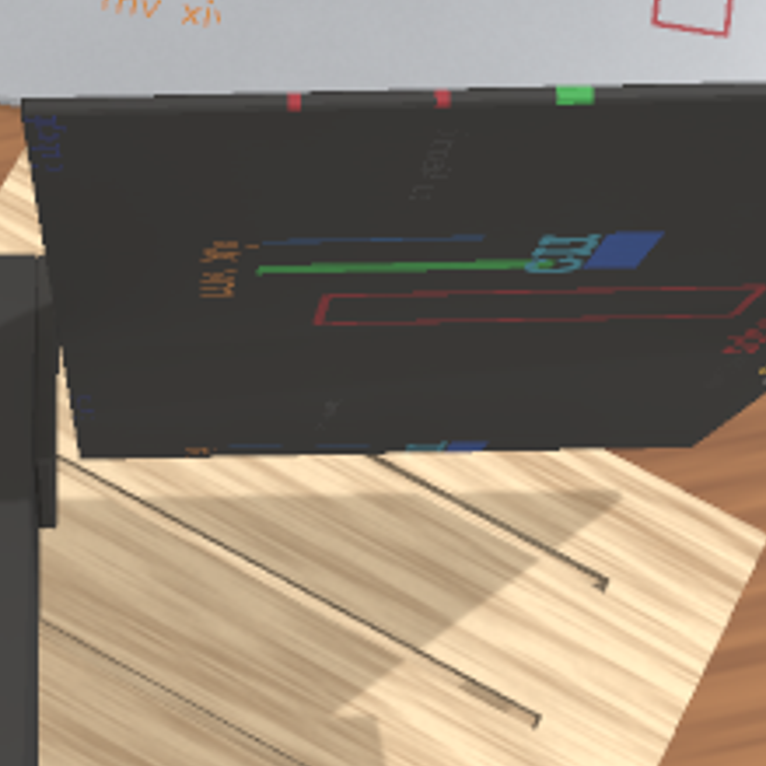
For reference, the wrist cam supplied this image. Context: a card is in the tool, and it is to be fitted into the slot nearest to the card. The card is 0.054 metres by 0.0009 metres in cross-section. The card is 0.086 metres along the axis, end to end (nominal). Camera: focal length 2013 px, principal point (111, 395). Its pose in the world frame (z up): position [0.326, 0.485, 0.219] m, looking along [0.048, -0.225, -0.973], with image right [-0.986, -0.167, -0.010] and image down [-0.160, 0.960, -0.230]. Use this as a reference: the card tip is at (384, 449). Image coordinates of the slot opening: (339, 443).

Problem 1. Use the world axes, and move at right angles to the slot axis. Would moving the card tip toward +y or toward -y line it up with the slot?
-y
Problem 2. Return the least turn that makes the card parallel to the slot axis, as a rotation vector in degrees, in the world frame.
[1, 0, 0]
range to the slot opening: 18.6 cm
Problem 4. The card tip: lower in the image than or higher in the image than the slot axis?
lower
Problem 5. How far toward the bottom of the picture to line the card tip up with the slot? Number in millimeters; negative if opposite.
-2.0
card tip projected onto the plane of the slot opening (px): (375, 464)
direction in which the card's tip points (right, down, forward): [0.02, 0.22, 0.98]
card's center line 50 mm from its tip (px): (474, 298)
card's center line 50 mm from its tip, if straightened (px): (479, 290)
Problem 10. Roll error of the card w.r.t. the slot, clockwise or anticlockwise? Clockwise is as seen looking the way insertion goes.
anticlockwise
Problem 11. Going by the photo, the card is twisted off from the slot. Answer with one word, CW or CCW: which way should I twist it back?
CW
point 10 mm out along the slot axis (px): (350, 419)
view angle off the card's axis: 13°
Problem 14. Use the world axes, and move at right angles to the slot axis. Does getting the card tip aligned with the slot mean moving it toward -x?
no
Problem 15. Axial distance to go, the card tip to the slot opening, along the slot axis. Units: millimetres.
Unclear when looking along the axis: roughly 0 to 12 mm. A side view would settle it.
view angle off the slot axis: 13°
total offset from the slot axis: 3.8 mm
